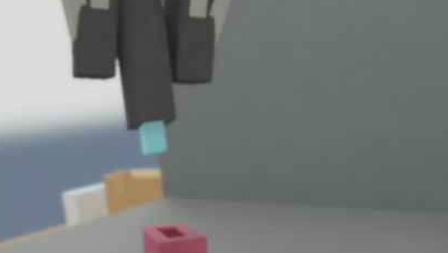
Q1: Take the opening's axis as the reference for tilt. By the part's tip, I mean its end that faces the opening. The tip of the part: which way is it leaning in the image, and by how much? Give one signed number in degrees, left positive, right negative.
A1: -5.2°

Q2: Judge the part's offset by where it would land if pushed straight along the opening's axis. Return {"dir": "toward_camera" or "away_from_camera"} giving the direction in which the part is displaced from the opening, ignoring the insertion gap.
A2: {"dir": "away_from_camera"}

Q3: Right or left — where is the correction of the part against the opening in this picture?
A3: Right

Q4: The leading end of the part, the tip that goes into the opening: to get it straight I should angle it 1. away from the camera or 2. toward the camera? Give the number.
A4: 1
